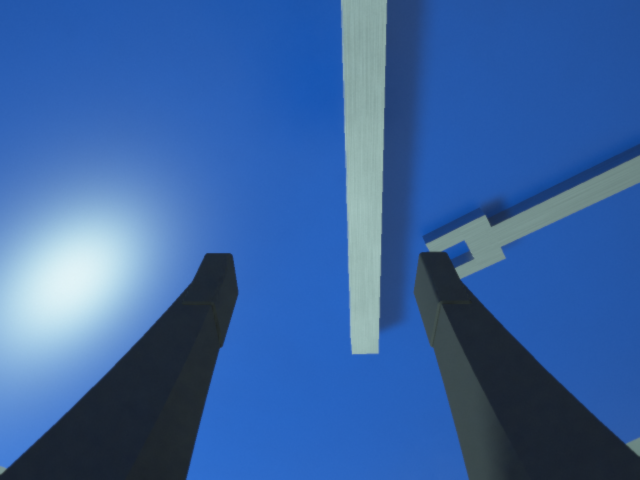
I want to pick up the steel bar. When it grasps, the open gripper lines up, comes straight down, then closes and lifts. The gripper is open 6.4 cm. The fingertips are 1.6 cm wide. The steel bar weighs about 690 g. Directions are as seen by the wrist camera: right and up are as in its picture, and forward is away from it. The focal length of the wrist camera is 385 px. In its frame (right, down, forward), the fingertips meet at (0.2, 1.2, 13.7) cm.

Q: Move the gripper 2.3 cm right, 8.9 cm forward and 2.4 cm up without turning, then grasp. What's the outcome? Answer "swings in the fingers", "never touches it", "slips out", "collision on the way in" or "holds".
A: never touches it

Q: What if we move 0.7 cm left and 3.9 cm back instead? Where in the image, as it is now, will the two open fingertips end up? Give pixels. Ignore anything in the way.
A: (174, 288) and (425, 286)

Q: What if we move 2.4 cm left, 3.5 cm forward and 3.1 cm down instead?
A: (199, 335) and (343, 335)
